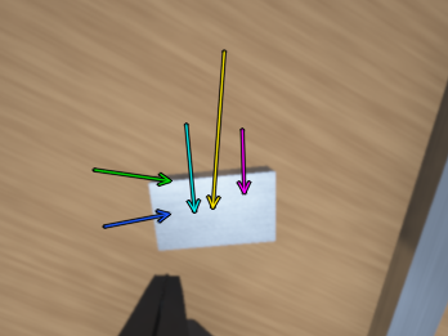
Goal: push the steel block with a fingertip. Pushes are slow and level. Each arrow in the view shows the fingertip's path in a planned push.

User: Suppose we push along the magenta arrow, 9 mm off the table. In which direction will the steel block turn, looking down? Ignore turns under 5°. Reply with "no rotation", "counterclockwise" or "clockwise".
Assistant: clockwise
